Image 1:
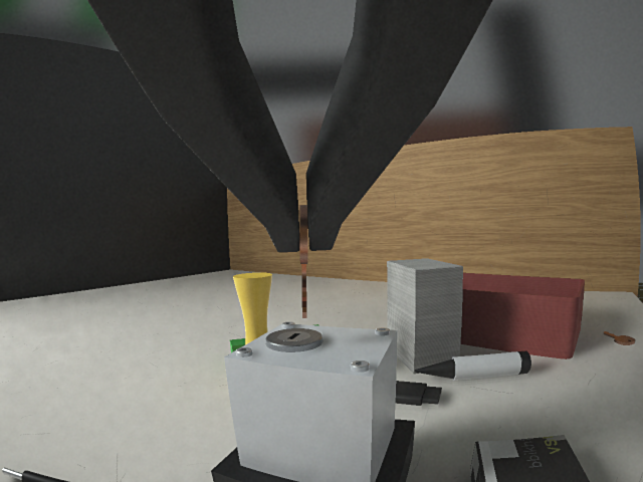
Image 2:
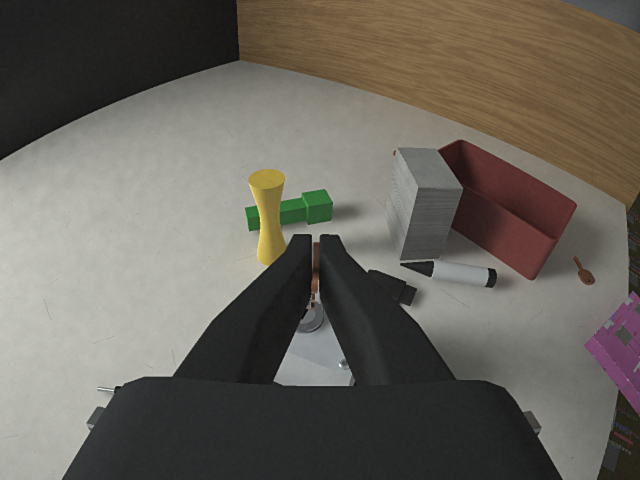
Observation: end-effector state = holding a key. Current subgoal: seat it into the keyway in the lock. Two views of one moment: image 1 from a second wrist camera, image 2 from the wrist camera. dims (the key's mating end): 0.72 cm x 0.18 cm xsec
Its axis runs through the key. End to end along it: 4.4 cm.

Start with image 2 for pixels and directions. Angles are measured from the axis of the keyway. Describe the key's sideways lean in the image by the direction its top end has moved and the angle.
Right, 2°

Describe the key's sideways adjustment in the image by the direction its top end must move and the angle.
Left, 2°

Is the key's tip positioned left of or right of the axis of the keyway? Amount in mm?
Right, 4.7 mm

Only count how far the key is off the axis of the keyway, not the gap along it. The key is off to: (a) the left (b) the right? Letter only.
b

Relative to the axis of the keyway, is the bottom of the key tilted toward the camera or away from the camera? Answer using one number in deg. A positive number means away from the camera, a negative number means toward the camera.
0

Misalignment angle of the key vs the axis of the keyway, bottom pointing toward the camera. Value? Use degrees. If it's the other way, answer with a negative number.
0

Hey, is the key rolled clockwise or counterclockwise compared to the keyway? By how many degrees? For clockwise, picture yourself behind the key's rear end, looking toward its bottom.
Counterclockwise, 24°

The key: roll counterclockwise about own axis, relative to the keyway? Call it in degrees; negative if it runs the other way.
+24

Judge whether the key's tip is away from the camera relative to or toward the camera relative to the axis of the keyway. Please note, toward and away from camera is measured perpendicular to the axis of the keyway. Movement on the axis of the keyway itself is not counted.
Toward

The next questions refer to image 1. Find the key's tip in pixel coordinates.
(304, 317)

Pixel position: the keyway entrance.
(294, 336)

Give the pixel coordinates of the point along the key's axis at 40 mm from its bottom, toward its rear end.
(303, 215)

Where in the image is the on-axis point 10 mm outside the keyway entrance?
(292, 312)

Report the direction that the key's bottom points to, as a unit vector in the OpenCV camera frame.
[0.00, 1.00, 0.06]

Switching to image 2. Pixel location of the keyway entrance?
(303, 313)

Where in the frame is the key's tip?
(312, 308)

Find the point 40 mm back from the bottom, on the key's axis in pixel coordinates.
(316, 257)

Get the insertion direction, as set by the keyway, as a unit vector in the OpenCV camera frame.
[-0.03, 0.73, 0.69]

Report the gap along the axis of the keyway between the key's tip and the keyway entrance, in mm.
8.4 mm

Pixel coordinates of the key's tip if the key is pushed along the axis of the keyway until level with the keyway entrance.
(311, 317)

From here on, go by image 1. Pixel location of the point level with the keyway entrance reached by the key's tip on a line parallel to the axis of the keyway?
(305, 337)

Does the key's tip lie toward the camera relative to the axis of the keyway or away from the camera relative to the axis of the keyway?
Toward
